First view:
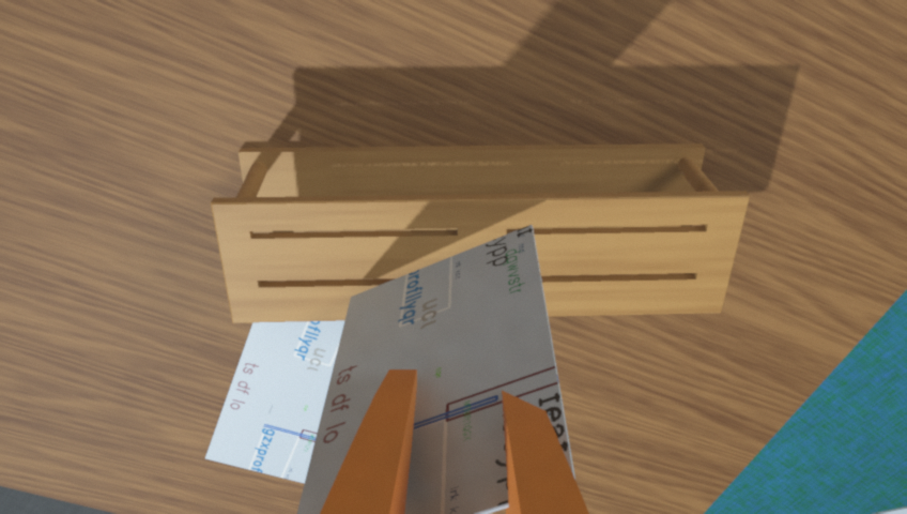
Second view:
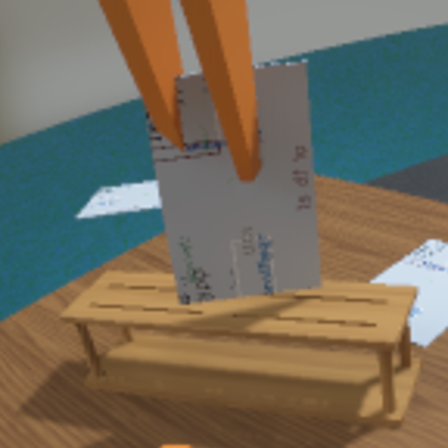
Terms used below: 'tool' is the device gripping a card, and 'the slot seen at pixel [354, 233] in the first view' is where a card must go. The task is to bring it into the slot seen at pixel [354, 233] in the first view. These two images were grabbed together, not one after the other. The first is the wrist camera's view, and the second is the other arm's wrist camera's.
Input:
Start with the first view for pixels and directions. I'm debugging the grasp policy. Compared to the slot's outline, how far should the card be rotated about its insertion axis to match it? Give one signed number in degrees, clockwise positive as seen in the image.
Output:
26°

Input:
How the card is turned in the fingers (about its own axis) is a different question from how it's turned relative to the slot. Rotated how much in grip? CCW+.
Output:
+26°

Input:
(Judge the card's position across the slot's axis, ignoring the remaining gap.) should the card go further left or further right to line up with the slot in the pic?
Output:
further left

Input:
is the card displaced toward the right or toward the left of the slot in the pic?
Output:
toward the right

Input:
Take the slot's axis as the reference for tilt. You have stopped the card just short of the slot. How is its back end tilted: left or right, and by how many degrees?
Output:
Left, 4°

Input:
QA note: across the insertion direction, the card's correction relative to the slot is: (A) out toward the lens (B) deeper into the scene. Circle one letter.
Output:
A

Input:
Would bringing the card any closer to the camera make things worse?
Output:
No

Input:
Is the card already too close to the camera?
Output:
No
